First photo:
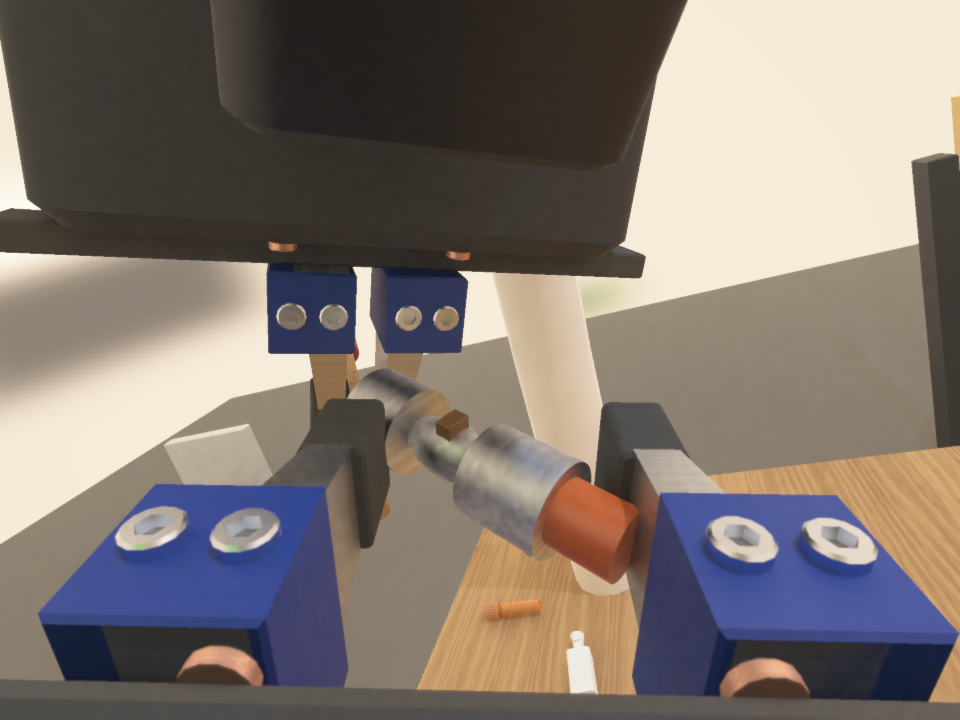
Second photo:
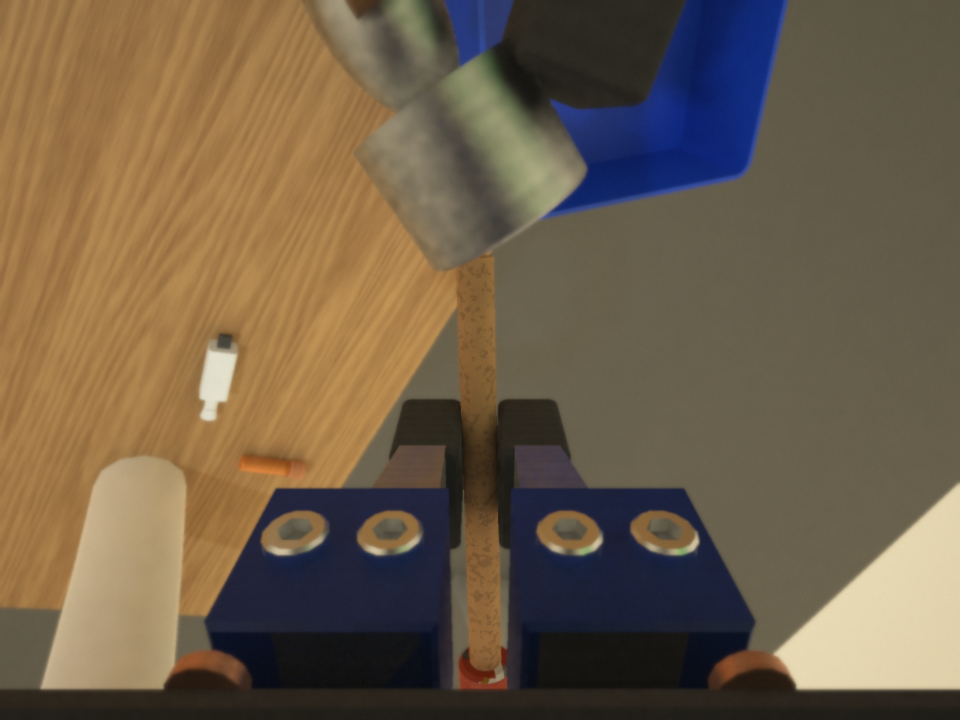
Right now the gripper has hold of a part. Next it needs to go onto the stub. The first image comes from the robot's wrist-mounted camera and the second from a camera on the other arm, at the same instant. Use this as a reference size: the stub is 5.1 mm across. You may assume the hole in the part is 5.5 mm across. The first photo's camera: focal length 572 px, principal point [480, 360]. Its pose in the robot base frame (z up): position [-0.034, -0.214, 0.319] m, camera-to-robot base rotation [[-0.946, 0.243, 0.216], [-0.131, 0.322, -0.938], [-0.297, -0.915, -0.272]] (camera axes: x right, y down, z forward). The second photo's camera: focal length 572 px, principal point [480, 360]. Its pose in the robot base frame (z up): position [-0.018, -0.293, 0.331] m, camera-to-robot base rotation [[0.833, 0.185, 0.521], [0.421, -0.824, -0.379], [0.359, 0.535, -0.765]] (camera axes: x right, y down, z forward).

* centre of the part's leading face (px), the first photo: [374, 408]
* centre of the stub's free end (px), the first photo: [377, 511]
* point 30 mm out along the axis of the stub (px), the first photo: [406, 645]
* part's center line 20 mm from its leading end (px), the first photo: [462, 456]
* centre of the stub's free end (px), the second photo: [474, 256]
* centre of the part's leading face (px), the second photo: [508, 220]
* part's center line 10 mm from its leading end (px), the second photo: [438, 106]
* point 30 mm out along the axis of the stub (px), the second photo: [467, 1]
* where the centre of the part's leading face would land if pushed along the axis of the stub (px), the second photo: [509, 285]
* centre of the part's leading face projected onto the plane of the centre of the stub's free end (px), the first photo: [370, 391]
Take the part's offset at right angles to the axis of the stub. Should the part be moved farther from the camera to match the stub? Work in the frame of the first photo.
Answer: Yes
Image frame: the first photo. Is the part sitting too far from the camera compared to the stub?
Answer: No
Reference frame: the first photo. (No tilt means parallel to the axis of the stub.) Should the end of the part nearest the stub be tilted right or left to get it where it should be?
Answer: right
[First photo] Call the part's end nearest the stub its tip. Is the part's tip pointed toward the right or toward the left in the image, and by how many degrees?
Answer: Toward the left, 33°
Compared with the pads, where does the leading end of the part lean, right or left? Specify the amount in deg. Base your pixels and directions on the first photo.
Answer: 51° left
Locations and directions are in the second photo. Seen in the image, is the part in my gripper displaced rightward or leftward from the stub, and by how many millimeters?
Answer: Rightward, 3.5 mm
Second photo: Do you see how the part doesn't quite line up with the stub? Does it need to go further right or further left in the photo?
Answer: It needs to go further left.
